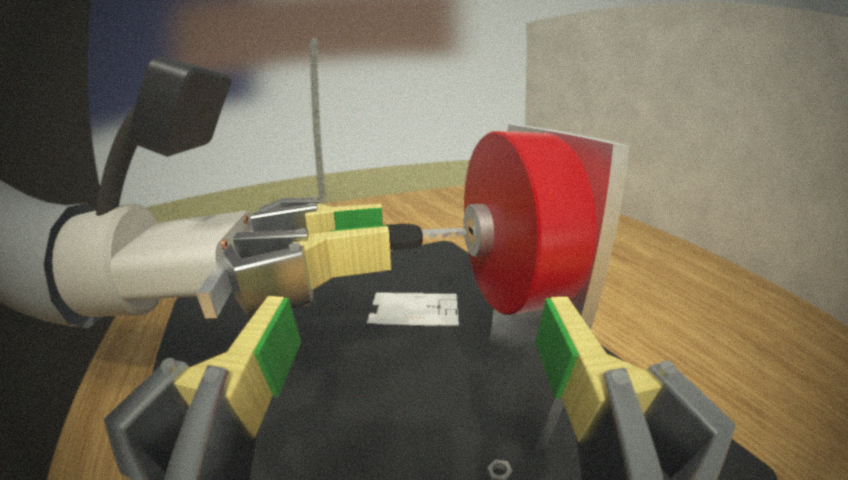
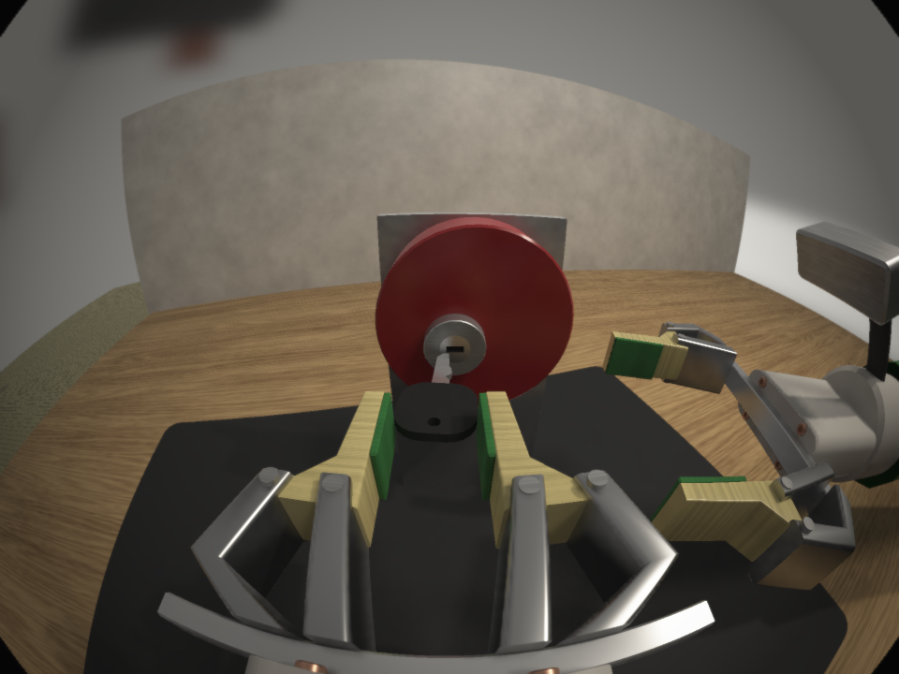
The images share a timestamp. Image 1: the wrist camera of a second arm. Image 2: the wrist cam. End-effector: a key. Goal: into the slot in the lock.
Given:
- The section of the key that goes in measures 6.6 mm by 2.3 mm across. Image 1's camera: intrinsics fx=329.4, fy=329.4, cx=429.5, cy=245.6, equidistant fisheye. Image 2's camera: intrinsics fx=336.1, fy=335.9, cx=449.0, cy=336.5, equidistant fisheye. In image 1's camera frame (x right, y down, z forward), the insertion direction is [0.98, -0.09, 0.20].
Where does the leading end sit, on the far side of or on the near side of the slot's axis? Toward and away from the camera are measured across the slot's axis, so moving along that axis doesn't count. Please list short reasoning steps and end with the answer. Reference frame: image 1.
Image 1: leading end at (465, 232), slot at (471, 230)
Image 2: leading end at (446, 355), slot at (455, 349)
Let g be the gap along the axis, d the offset away from image 1's camera, and s the offset downward in image 1
s ≈ 0.5 mm
In image 1 it looks 2.9 mm out along the axis: 0.95 g + 0.32 d = 2.9
In image 2 it looks -3.6 mm across the axis (right is positive): -0.94 d + 0.33 s = -3.6
Solving: g = 1.7 mm, d = 4.0 mm
Answer: far side

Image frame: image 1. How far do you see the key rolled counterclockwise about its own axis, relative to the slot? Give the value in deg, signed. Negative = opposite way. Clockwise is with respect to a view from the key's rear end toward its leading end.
0

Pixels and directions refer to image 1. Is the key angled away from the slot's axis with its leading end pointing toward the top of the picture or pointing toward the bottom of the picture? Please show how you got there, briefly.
Leading end at (465, 232)
30 mm back along its center line: (405, 235)
If it were straight, that would be at (405, 237)
The difference has a component of 1.9 px toward the top of the picture
At about 2.07 px/mm, that's 1.9 / 2.07 = 0.9 mm
Its rear end leans asin(0.9 / 30) = 2° that way, so its leading end points toward the bottom of the picture
Answer: down

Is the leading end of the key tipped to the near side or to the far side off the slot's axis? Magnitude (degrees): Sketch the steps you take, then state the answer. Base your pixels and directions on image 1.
If it were straight, the key would be seen about 72° from end-on
It's seen about 77° from end-on
Its rear end leans 77 - 72 = 5° to the far side, so its leading end points to the near side
Answer: near side, 5°
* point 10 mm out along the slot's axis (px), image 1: (451, 232)
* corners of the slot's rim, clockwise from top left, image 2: (446, 346), (463, 346), (463, 352), (446, 352)
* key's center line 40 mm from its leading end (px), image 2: (434, 421)
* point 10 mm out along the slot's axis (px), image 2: (455, 362)
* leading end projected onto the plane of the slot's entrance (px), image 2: (446, 353)
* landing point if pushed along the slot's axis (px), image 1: (468, 231)

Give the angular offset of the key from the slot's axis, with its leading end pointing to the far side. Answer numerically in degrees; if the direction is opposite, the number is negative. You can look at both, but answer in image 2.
0

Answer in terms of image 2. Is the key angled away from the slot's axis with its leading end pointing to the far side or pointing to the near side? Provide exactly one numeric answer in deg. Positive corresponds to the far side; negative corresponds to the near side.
0
